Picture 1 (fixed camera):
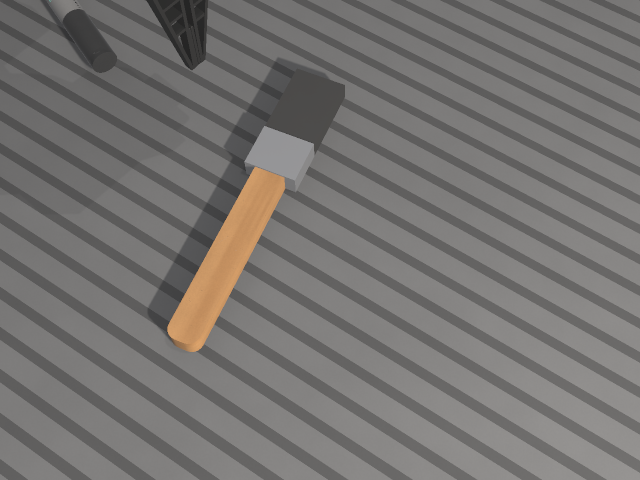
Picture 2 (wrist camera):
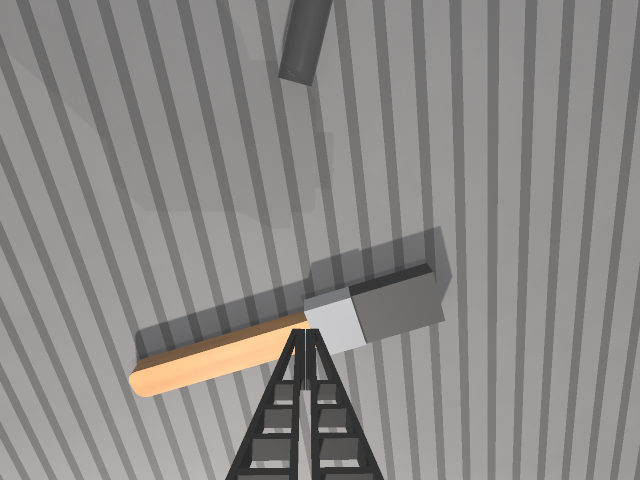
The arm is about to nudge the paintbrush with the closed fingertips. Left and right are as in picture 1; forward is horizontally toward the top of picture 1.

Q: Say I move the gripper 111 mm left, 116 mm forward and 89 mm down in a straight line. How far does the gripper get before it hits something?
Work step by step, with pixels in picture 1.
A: Path of the gripper's tip: [195, 62] to [56, 7]
Height above the table: 77 mm to -12 mm
After 126 mm, a finger hits the marker at [84, 24].
Answer: About 126 mm
